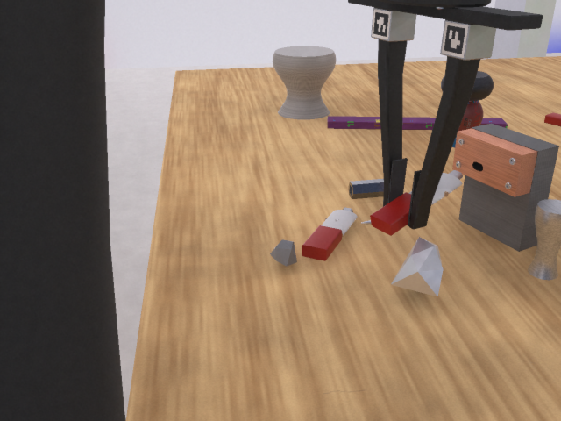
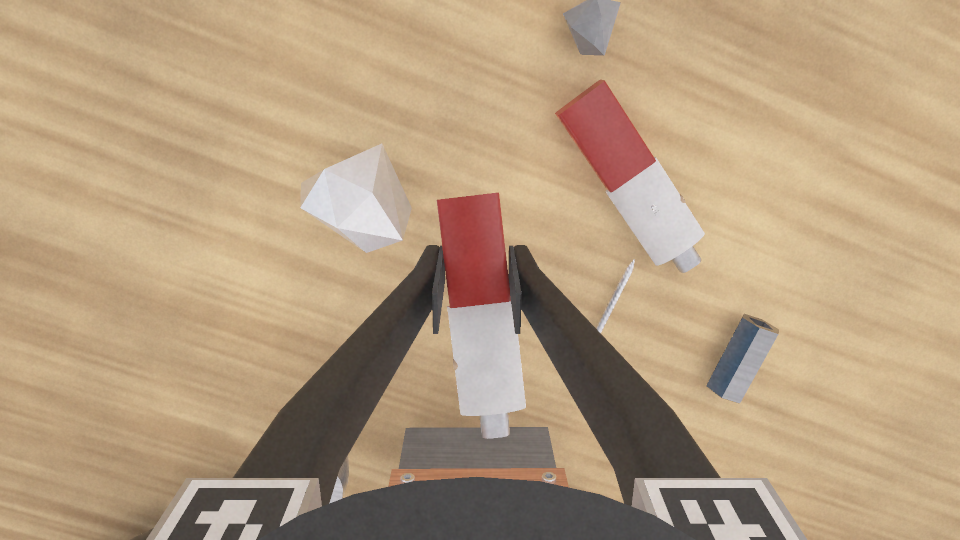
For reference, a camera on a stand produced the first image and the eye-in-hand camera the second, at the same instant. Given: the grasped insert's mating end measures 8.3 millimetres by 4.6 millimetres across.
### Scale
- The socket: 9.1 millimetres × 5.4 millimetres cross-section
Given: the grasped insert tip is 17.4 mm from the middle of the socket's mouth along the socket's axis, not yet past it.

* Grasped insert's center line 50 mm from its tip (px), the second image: (475, 263)
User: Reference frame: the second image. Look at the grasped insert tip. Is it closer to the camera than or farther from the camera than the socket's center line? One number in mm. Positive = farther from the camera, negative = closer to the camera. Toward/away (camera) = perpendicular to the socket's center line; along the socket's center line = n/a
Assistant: 1.6
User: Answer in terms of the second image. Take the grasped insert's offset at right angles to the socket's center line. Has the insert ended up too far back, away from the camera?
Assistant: Yes
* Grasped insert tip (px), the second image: (496, 435)
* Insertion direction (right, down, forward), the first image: [0.88, -0.22, 0.43]
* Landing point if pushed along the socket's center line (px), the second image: (495, 484)
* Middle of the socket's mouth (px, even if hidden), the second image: (496, 488)
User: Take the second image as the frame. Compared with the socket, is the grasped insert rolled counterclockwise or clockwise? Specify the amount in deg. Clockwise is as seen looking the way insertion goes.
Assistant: Clockwise, 1°
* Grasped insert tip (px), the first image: (457, 174)
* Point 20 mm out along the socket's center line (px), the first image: (454, 172)
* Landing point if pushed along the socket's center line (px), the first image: (477, 169)
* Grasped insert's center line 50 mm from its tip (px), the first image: (403, 210)
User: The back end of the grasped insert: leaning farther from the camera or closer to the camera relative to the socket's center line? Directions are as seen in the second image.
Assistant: Farther
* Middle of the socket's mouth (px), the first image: (477, 166)
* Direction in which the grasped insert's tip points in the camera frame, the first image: [0.79, -0.47, 0.40]
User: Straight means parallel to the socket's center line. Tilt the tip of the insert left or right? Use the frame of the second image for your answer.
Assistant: Left
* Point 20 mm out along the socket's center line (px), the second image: (496, 430)
